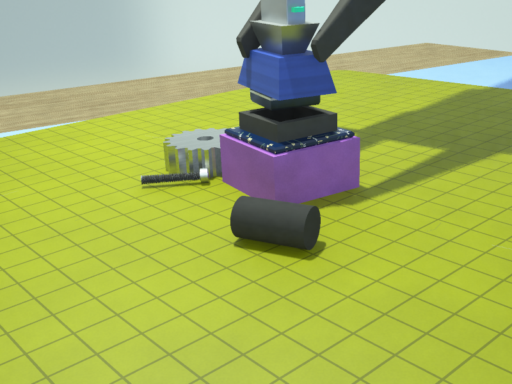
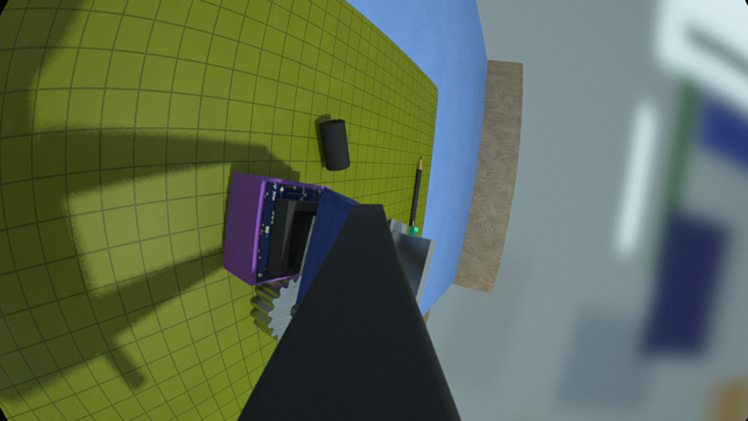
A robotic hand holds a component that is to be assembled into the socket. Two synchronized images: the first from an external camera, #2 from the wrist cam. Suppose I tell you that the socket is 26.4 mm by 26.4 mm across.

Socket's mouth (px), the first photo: (287, 112)
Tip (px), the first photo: (284, 102)
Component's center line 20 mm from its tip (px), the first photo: (283, 61)
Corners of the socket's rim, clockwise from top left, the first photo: (249, 112), (293, 104), (325, 113), (279, 121)
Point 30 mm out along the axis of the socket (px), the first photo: (285, 49)
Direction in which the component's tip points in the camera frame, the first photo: [0.04, 0.94, 0.35]
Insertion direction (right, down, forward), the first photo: [0.04, 0.94, 0.35]
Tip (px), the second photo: (315, 244)
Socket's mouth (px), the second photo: (309, 238)
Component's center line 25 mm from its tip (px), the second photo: (361, 259)
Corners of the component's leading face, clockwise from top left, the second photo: (306, 215), (336, 223), (324, 269), (293, 269)
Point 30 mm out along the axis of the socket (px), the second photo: (363, 255)
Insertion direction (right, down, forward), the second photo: [-0.88, -0.18, 0.44]
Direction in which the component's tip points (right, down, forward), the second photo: [-0.88, -0.18, 0.44]
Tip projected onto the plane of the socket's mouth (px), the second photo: (308, 242)
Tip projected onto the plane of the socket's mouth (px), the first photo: (284, 111)
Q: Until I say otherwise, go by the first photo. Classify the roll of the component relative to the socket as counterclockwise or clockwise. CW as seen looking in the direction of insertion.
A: Clockwise
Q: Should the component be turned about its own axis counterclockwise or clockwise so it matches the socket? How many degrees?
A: Counterclockwise, 9°
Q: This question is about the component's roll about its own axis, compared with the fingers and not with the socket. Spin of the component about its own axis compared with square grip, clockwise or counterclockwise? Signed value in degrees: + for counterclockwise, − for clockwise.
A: -32
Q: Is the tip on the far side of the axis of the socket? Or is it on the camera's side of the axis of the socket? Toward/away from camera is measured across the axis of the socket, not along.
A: Far side
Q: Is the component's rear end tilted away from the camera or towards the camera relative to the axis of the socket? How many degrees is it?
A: 0°
